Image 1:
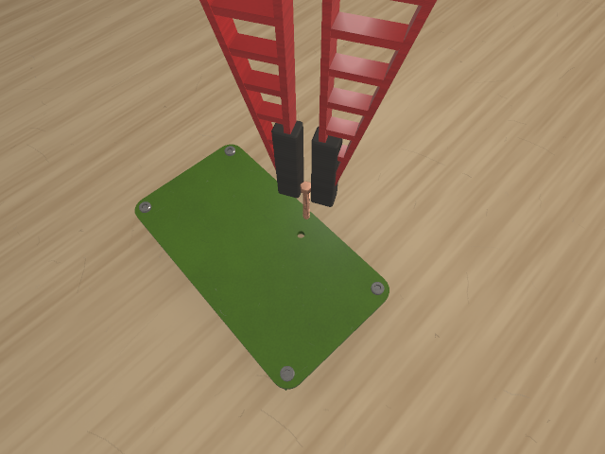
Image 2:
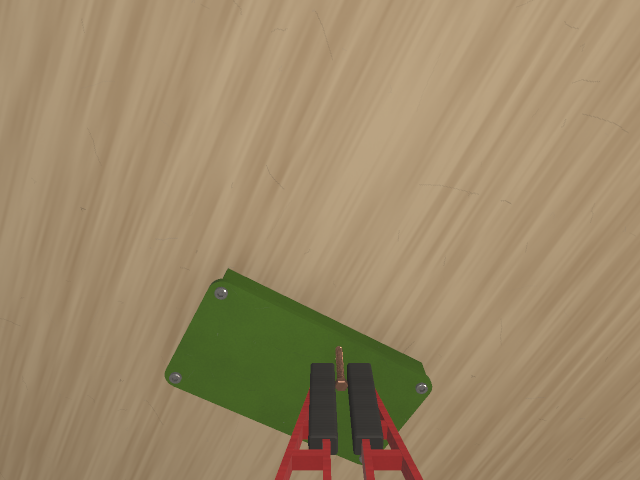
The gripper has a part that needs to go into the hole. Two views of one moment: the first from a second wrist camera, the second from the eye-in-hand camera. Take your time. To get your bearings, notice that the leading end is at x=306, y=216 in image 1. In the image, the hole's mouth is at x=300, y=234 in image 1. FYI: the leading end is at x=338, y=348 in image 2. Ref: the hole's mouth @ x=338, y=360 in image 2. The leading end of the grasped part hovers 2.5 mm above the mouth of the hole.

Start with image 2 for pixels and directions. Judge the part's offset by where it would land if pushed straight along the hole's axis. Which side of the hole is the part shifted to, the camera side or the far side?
The camera side, 8.1 mm.

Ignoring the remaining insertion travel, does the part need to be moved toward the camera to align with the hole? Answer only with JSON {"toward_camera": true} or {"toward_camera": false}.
{"toward_camera": false}
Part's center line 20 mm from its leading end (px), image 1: x=306, y=191
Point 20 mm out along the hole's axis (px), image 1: x=300, y=210
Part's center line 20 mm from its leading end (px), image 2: x=340, y=380
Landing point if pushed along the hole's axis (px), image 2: x=338, y=345
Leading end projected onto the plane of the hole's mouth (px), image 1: x=306, y=219
